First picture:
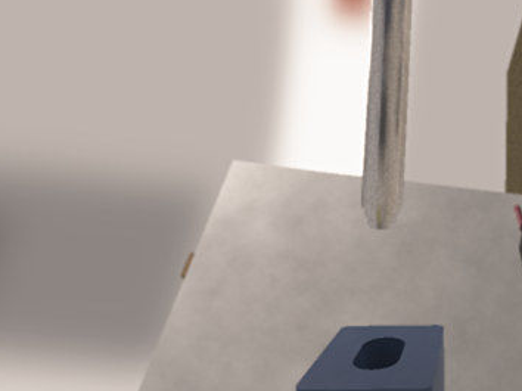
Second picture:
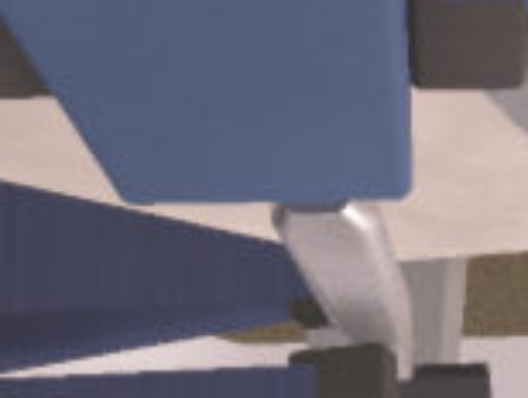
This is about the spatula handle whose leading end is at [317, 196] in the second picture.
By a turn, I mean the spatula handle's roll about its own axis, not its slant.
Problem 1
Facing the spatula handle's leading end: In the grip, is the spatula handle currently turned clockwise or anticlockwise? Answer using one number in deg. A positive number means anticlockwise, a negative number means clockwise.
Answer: 0
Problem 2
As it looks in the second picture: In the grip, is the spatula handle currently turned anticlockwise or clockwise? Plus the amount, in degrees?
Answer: 0°
